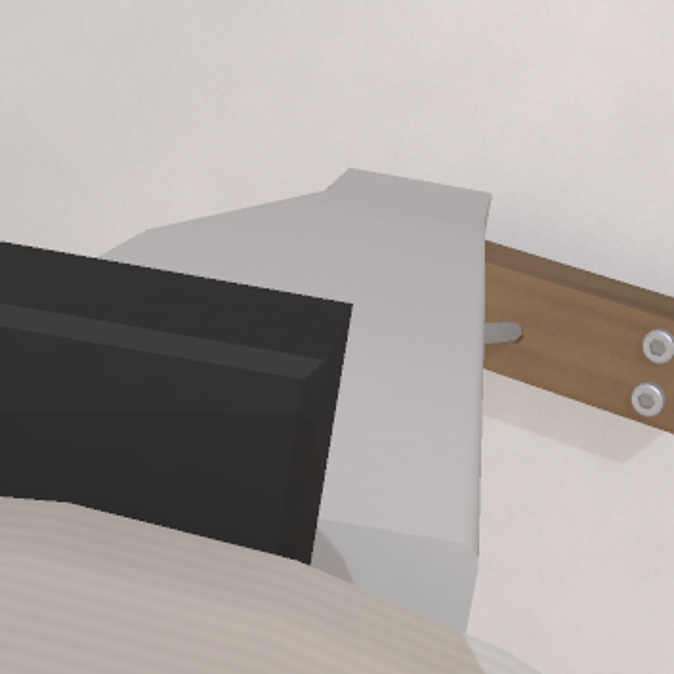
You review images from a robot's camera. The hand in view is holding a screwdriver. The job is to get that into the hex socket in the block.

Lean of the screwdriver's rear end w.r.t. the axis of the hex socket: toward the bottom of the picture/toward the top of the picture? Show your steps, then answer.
Tip at (513, 330)
10 mm back along its center line: (497, 332)
If it were straight, that would be at (490, 347)
The difference has a component of 14.7 px toward the top of the picture
At about 5.7 px/mm, that's 14.7 / 5.7 = 2.6 mm
Its rear end leans asin(2.6 / 10) = 15° that way, so its tip points toward the bottom of the picture
Answer: up

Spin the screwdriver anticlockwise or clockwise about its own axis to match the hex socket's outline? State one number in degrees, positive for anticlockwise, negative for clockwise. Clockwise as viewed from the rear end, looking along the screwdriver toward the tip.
0
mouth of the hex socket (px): (514, 333)
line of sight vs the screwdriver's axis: 16°
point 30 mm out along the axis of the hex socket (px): (437, 386)
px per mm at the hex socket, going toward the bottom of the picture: 5.4
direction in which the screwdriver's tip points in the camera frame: [0.23, 0.15, 0.96]
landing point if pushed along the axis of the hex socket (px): (514, 330)
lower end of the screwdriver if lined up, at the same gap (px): (512, 334)
